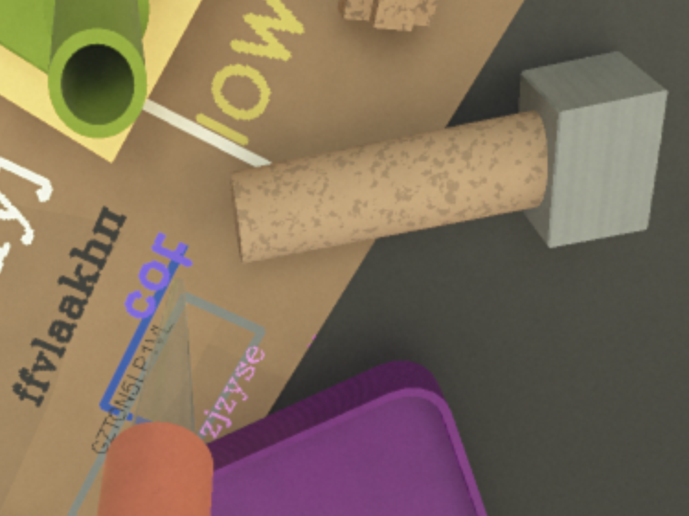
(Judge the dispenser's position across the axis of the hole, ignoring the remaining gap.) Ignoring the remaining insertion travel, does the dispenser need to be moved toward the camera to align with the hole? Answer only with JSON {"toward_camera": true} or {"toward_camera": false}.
{"toward_camera": true}
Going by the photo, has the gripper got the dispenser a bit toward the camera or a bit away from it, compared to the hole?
A bit away from the camera, 27.0 mm.
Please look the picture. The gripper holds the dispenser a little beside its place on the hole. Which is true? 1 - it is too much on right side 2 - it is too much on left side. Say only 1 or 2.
1
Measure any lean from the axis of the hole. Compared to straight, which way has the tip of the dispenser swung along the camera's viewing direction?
Toward the camera
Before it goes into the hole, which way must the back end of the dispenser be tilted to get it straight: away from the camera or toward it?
The back end must be tilted 7.0° toward the camera.
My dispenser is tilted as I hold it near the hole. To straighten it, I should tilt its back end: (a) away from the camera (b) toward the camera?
b
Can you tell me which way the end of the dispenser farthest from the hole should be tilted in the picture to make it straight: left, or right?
Right
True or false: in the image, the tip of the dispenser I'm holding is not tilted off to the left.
True
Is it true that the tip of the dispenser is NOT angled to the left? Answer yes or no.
yes
